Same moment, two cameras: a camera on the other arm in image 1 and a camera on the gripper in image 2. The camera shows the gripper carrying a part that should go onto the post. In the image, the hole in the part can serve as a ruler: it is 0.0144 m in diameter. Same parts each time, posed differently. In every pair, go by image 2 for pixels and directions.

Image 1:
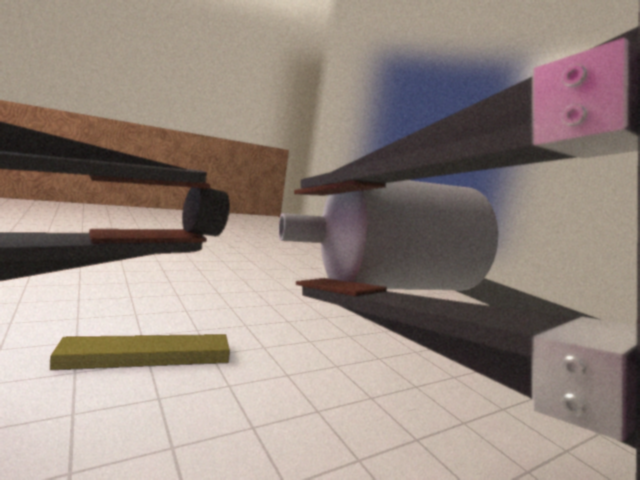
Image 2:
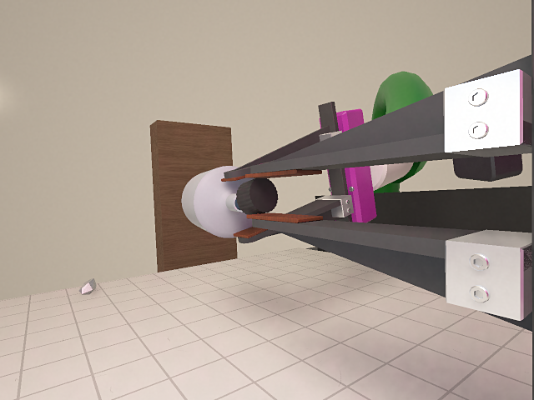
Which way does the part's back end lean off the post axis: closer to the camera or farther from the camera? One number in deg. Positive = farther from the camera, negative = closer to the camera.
+17

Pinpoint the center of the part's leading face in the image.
(250, 198)

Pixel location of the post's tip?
(242, 202)

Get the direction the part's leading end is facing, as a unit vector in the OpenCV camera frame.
[-0.63, 0.17, 0.76]

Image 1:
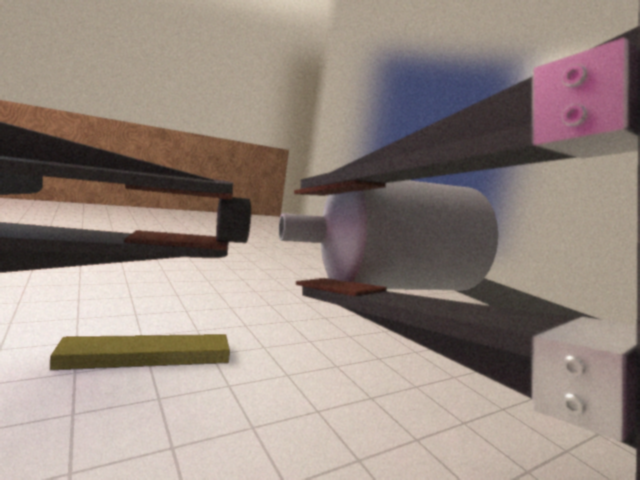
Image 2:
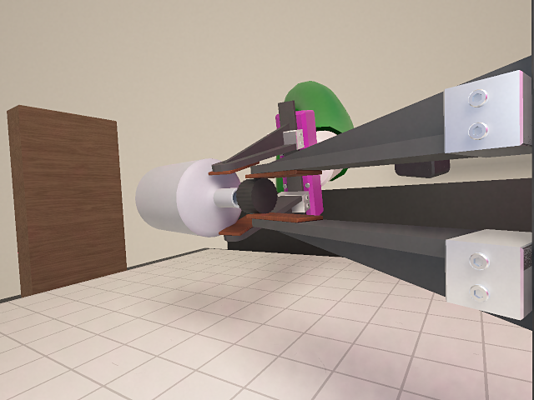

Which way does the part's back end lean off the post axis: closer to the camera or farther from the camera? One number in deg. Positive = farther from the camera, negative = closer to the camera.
0

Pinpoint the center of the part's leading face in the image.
(249, 196)

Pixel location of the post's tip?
(239, 197)

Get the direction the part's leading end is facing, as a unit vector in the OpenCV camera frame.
[-0.69, 0.01, 0.72]

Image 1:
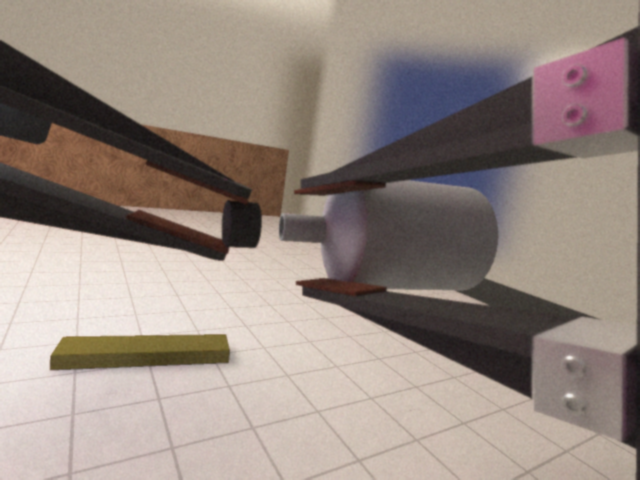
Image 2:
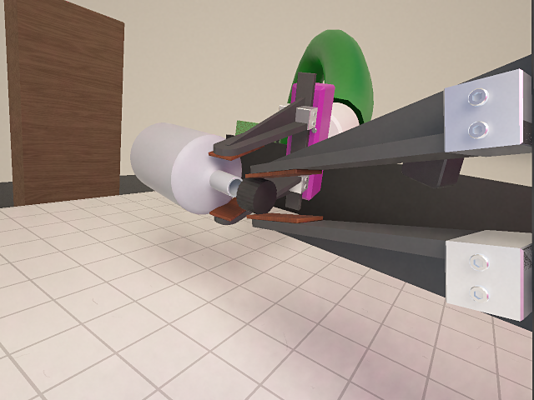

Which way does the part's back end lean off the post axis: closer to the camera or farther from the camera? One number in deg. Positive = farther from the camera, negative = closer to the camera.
+6

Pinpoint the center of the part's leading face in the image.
(248, 192)

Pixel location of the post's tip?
(235, 187)

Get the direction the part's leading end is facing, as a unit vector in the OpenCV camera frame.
[-0.75, -0.26, 0.60]

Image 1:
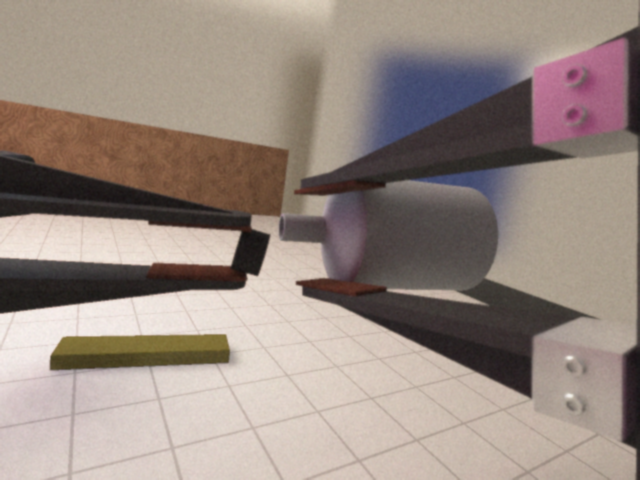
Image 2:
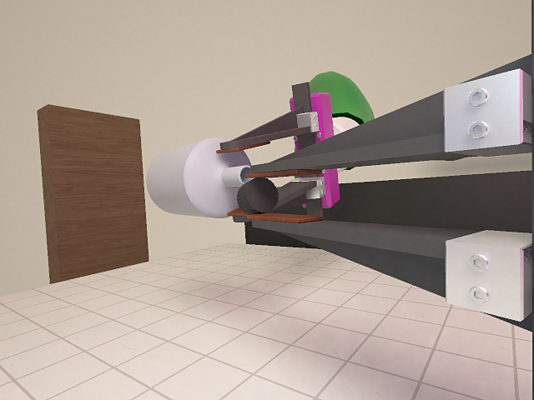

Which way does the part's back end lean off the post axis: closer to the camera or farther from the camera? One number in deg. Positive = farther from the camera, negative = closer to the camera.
-10

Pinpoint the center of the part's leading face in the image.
(252, 198)

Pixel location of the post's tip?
(247, 175)

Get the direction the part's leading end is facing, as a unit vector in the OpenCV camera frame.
[-0.47, 0.19, 0.86]
